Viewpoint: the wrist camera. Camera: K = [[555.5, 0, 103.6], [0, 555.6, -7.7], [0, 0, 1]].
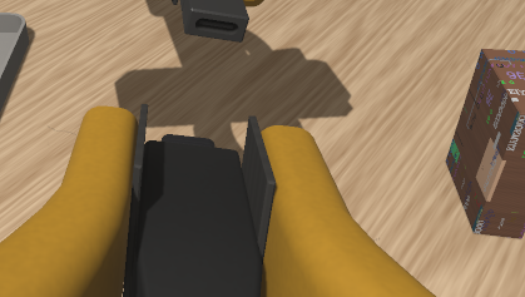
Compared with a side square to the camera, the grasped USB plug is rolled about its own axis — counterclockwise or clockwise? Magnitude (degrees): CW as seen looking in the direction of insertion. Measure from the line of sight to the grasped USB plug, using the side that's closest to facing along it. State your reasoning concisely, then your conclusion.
Across its tip, its midline runs from x=161, y=139 to x=214, y=145
Square to the camera, that would run from x=161, y=142 to x=214, y=142
So it's rolled about 8° clockwise
Answer: 8° clockwise
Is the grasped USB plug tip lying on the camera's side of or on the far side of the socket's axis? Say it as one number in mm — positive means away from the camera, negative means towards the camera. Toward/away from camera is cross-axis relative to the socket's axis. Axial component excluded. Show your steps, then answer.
Tip at x=187, y=142, socket at x=216, y=26
Gap along the axis ≈ 27.7 mm
Pushed straight in, it lands at x=177, y=46
Its miss has a component of 13.6 px away from the camera
Scale that way ≈ 4.28 px/mm
Offset = 13.6 / 4.28 = 3.2 mm
Answer: +3.2
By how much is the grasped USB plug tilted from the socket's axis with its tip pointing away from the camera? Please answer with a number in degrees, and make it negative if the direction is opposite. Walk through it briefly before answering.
If it were straight, the grasped USB plug would be seen about 42° from end-on
It's seen about 30° from end-on
Its rear end leans 42 - 30 = 12° towards the camera, so its tip points away from the camera
Answer: +12
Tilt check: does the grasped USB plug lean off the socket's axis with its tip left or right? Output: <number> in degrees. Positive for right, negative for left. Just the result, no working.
+1
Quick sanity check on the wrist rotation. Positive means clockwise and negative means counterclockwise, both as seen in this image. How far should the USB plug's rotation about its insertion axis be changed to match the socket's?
6°
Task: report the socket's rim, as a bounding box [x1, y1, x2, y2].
[195, 18, 238, 34]
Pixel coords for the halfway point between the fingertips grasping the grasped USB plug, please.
x=191, y=168
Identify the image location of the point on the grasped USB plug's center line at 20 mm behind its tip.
x=192, y=226
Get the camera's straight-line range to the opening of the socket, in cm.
11.2 cm
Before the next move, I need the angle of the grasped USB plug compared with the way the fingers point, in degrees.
0
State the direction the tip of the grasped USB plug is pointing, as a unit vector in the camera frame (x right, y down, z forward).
[0.12, -0.26, 0.96]
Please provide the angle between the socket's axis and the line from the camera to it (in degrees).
31
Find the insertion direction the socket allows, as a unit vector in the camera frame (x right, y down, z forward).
[0.06, -0.46, 0.89]
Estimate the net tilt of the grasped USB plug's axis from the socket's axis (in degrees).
13
